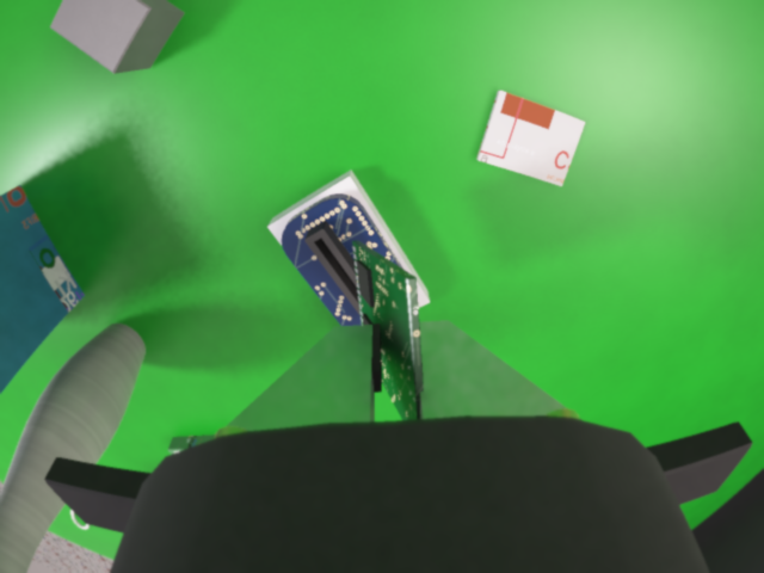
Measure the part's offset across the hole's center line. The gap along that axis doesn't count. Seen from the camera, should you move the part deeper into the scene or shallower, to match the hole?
Deeper

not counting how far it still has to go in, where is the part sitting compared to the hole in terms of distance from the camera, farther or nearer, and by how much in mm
nearer, 3.2 mm

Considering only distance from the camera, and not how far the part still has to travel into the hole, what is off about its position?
It is too close to the camera

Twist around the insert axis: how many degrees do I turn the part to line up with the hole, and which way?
27°, counterclockwise

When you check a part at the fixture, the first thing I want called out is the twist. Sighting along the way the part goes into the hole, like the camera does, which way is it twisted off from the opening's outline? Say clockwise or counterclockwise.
clockwise

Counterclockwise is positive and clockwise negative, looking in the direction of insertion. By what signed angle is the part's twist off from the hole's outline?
-27°

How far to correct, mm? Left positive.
4.4 mm

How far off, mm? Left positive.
-4.4 mm

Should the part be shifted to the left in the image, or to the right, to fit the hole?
It should be shifted to the left.

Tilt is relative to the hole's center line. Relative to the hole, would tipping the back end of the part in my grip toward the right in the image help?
No

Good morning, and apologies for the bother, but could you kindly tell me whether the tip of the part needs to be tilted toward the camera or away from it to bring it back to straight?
Toward
